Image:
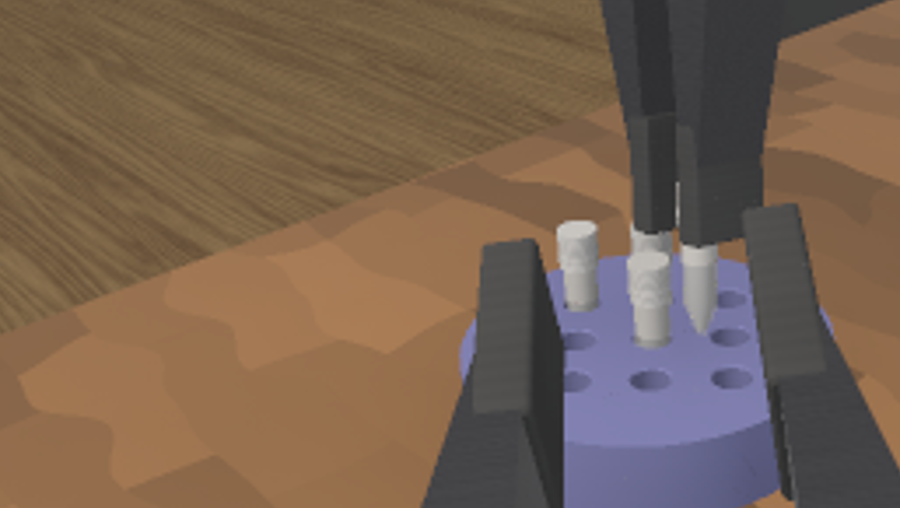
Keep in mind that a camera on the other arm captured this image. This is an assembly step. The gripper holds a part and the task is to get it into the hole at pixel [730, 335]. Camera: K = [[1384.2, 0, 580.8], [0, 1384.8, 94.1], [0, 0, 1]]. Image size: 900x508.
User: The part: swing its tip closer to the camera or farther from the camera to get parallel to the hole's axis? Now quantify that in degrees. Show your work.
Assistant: If it were straight, the part would be seen about 60° from end-on
It's seen about 72° from end-on
Its back end leans 72 - 60 = 12° farther from the camera, so its tip points closer to the camera
=> 12° farther
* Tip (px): x=702, y=333
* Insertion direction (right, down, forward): [0.07, 0.94, 0.34]
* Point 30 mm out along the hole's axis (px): x=725, y=220
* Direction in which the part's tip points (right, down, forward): [0.05, 0.99, 0.15]
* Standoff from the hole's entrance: 1.6 mm
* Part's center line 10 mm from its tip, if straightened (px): x=700, y=296
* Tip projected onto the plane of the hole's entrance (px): x=702, y=339
